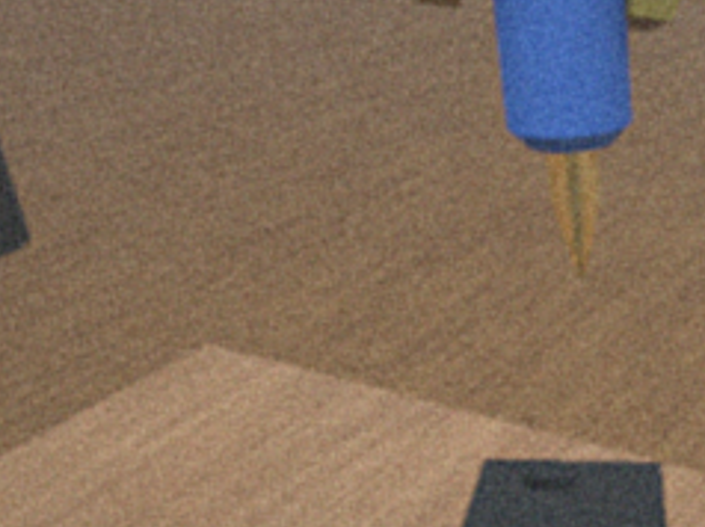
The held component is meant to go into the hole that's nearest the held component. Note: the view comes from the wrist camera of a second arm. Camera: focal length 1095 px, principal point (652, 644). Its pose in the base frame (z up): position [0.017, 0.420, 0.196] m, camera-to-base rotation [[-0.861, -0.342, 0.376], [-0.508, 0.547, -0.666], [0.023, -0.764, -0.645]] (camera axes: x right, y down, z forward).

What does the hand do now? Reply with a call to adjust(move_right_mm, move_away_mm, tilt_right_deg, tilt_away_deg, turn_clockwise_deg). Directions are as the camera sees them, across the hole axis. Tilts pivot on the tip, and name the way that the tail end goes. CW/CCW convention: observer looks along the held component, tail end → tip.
adjust(-4.1, -1.7, 5, 7, 0)
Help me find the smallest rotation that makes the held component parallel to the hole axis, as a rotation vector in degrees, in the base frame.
[9, 1, -1]
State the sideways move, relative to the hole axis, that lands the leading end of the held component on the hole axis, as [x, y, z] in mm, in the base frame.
[2.5, 3.7, 0.4]
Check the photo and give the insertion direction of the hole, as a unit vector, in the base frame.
[-0.09, 0.17, -0.98]
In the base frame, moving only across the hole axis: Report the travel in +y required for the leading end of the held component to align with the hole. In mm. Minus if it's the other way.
+3.7
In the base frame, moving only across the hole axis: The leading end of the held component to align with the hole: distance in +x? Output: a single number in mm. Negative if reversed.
+2.5
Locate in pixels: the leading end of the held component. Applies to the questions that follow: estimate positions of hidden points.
(581, 275)
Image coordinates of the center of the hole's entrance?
(550, 480)
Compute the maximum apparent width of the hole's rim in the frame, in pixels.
49
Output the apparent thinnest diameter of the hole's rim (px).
17
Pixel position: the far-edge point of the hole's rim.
(550, 471)
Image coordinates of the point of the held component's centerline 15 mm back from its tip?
(570, 139)
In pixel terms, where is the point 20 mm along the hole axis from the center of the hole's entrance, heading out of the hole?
(547, 321)
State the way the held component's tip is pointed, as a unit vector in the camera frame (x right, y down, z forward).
[0.04, 0.80, 0.60]
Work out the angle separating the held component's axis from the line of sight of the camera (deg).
72
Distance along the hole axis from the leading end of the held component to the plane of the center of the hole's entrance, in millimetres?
25.0 mm
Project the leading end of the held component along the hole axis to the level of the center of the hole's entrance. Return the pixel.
(582, 475)
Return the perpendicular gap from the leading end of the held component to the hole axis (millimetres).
4.5
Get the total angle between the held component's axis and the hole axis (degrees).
9
